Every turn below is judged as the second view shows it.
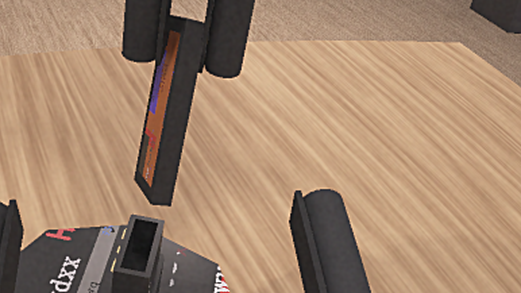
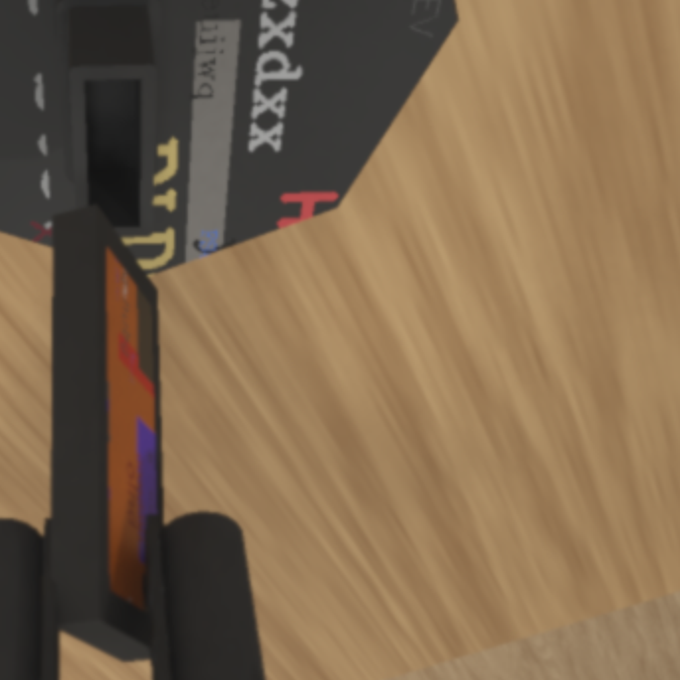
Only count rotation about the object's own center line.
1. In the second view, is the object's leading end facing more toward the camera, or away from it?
Away
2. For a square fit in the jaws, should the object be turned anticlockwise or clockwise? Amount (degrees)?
22° clockwise
